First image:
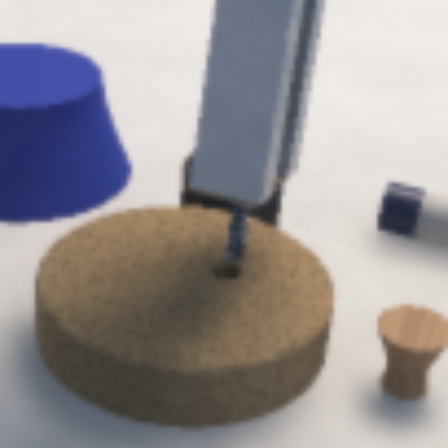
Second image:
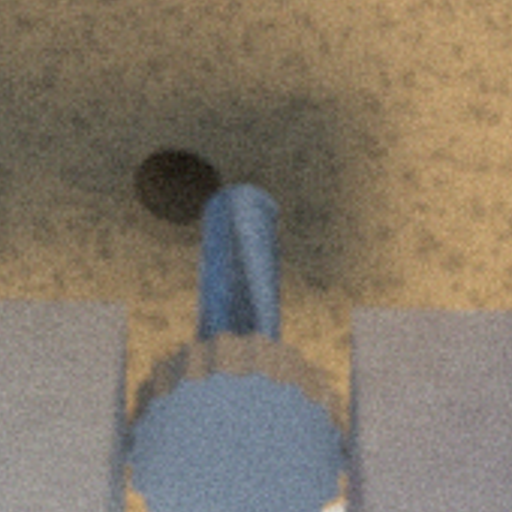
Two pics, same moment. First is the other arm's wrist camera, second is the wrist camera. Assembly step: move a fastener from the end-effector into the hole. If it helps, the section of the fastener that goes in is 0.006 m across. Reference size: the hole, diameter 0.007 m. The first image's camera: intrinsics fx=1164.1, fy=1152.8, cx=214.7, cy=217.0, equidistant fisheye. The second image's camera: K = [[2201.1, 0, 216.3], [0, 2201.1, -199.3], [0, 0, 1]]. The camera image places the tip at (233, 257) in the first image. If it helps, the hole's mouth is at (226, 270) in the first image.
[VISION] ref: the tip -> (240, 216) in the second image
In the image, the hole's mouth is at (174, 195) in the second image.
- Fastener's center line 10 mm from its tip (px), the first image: (238, 227)
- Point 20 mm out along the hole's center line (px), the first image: (232, 213)
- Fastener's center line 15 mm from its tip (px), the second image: (238, 340)
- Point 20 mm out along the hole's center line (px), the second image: (115, 356)
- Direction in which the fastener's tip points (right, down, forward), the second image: [0.02, -0.40, 0.92]
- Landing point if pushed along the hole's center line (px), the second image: (244, 204)
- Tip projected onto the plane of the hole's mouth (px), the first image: (233, 262)
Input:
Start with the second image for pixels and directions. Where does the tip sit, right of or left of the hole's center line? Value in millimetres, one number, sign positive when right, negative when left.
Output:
+5.3
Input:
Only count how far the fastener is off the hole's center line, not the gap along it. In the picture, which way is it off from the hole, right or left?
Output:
right
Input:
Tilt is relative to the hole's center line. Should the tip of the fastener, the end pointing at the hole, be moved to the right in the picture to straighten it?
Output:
Yes
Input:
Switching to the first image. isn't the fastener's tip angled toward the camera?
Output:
yes
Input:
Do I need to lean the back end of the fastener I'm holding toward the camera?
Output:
Yes.
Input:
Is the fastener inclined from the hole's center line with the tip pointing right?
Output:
No
